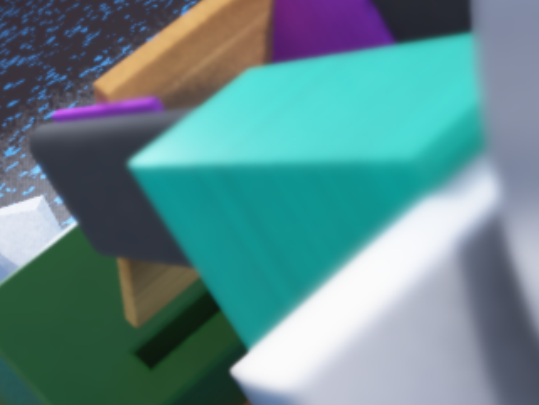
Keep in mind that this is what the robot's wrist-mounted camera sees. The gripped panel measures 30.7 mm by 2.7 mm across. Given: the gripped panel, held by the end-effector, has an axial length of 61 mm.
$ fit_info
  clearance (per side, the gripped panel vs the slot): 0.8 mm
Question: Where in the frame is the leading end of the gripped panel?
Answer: (197,269)
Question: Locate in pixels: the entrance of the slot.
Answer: (209,302)
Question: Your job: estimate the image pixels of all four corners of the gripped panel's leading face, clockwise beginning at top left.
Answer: (126,319), (254,211), (266,220), (137,329)
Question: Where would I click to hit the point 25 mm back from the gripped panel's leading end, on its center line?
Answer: (193,183)
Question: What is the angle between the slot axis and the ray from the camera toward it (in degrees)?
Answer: 25
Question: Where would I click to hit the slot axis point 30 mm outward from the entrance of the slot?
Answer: (217,220)
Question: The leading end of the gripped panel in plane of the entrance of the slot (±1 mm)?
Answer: No
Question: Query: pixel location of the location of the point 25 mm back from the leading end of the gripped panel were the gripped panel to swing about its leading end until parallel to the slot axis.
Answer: (202,196)
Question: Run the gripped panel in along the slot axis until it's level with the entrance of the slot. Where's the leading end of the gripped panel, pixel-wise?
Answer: (195,290)
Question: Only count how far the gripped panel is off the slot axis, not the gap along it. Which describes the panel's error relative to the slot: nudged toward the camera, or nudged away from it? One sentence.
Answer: It's nudged away from the camera.
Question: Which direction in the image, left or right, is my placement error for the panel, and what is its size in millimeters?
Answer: Left, 2.5 mm
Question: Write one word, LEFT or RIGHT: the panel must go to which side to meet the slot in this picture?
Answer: RIGHT
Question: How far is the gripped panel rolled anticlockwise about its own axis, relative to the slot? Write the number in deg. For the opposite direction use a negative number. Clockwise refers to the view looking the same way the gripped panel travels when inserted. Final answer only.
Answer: 1
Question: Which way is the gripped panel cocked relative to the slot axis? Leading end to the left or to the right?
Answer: Right
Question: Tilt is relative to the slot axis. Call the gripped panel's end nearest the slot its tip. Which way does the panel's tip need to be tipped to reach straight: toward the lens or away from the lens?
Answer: Away from the lens, by 5°.
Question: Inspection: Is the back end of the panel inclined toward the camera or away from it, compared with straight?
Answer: The back end is inclined 5° away from the camera.
